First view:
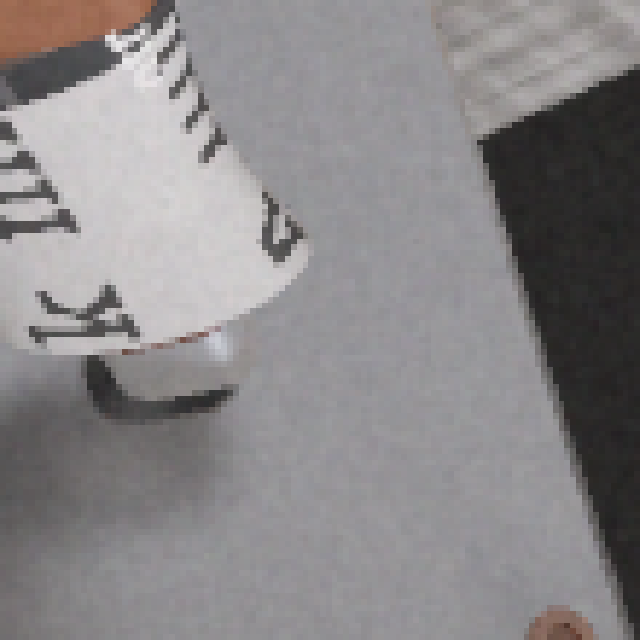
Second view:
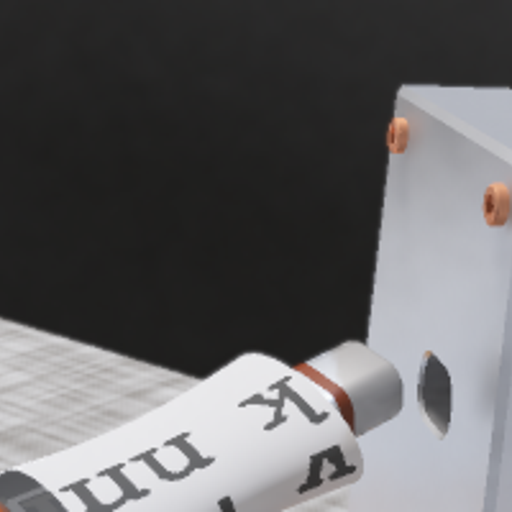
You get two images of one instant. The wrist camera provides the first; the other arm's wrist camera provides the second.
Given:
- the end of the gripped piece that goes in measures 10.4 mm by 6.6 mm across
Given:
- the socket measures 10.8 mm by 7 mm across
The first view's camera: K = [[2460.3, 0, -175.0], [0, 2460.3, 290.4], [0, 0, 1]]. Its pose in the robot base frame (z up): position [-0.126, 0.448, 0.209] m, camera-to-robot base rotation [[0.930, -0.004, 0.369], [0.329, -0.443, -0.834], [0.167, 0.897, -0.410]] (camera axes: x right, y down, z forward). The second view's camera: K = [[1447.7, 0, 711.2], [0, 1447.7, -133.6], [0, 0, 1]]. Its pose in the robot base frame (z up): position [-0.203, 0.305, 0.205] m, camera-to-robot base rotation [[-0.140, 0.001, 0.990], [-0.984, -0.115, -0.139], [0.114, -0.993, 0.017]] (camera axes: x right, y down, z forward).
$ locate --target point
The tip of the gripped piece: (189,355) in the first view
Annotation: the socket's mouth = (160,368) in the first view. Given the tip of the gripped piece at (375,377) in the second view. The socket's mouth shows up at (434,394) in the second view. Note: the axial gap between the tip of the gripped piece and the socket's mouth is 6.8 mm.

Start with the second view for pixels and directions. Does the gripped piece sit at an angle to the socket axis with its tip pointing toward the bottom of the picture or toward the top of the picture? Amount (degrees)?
20.2 degrees up

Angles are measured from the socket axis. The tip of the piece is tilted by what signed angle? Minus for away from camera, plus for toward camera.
-16.2°

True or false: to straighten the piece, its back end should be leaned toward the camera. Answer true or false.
false

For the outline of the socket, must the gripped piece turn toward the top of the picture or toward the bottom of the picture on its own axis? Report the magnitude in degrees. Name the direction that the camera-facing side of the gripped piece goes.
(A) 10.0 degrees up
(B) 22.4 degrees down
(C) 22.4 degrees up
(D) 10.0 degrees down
A

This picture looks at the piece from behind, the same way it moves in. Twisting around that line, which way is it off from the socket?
Clockwise.
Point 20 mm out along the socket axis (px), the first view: (193,248)
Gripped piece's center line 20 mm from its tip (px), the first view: (91,195)
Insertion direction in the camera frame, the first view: [0.02, 0.41, 0.91]
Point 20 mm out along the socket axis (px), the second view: (251,406)
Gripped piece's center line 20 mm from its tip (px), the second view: (211,460)
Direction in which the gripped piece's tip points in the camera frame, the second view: [0.64, -0.15, 0.76]
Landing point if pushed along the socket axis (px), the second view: (434,373)
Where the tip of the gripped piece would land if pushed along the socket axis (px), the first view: (177,392)

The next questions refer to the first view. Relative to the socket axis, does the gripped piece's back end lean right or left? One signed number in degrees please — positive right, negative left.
-25.6
